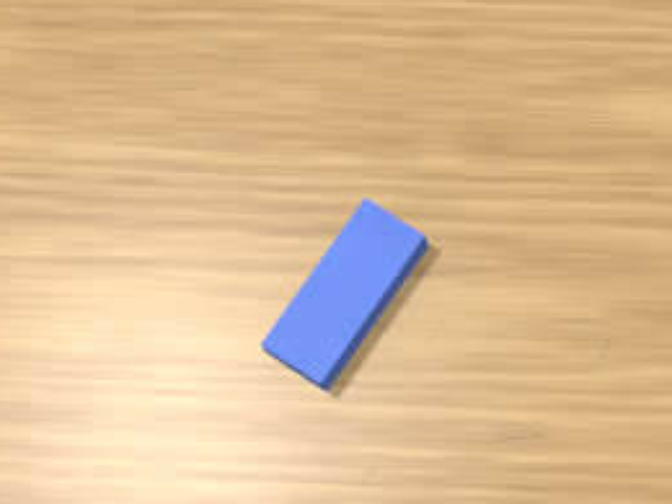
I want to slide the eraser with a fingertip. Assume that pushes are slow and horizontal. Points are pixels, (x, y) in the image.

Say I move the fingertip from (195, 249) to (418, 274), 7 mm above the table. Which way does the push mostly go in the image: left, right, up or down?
right

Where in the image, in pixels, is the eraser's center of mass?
(346, 294)

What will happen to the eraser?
It slides, and turns clockwise by about 40° (seen from above).
